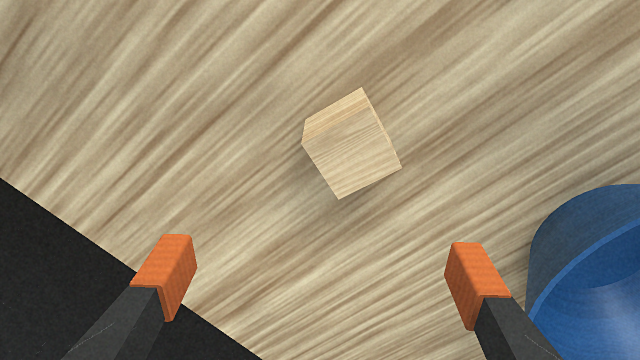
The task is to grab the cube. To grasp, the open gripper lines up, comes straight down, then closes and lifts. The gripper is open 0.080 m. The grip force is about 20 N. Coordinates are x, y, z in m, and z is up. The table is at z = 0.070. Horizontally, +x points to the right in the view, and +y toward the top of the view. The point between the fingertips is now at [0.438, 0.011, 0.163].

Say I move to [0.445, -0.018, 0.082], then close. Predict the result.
The fingers miss it, and close on air.
